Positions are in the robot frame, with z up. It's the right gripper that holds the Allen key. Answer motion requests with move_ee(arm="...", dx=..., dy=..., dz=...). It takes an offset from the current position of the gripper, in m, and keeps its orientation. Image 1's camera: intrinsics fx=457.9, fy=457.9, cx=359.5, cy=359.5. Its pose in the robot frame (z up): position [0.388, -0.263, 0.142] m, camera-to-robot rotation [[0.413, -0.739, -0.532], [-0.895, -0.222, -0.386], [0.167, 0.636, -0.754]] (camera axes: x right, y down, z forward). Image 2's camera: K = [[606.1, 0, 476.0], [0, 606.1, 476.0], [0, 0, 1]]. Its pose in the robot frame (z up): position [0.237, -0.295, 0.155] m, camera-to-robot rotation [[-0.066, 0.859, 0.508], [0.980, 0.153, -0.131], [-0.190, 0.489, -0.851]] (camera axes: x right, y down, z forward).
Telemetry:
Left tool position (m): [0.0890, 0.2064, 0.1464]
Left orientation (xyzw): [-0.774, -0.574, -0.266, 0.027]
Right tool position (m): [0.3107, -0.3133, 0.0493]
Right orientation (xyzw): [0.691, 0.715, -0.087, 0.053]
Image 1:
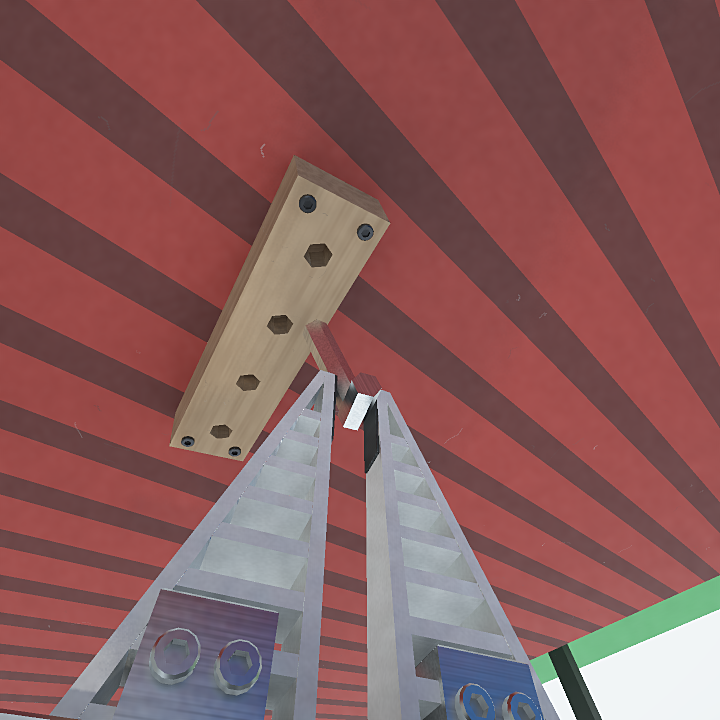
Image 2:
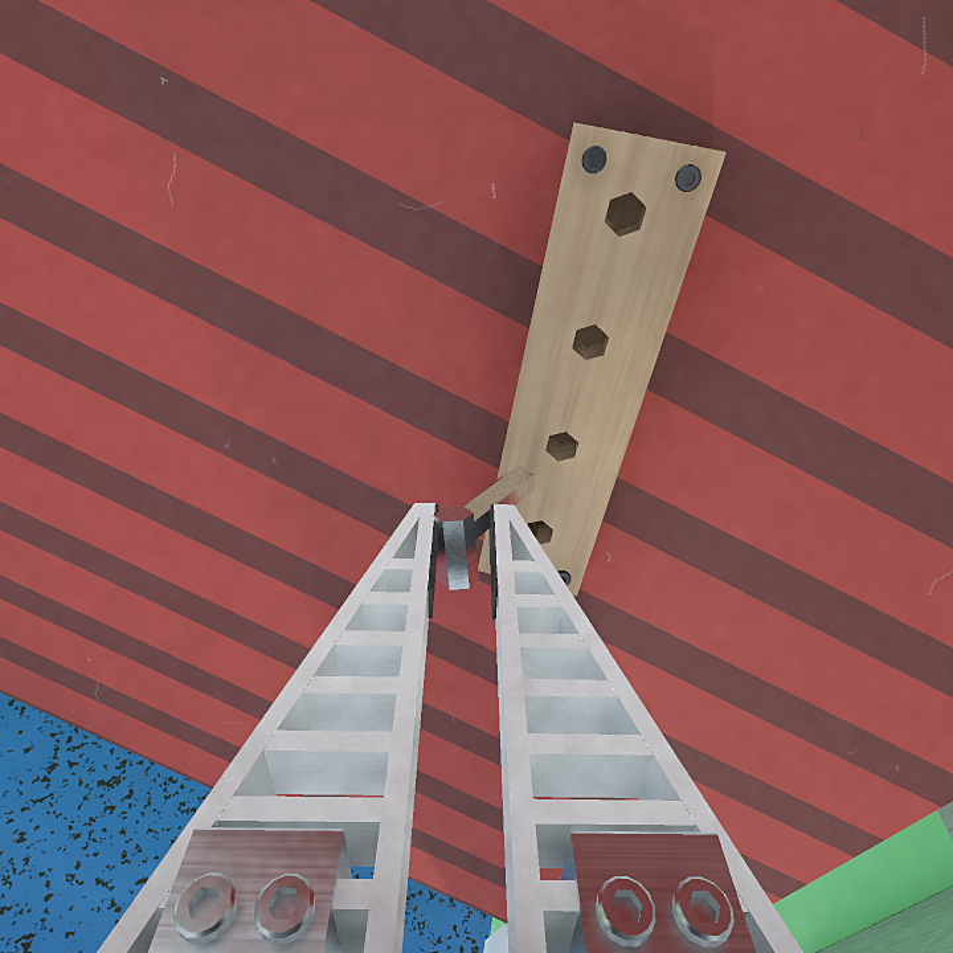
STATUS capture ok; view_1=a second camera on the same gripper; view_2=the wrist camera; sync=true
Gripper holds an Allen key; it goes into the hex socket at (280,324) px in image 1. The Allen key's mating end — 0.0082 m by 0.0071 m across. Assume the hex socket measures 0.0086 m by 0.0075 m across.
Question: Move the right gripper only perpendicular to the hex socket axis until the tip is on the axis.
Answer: move_ee(arm="right", dx=-0.0070, dy=0.0084, dz=0.0000)
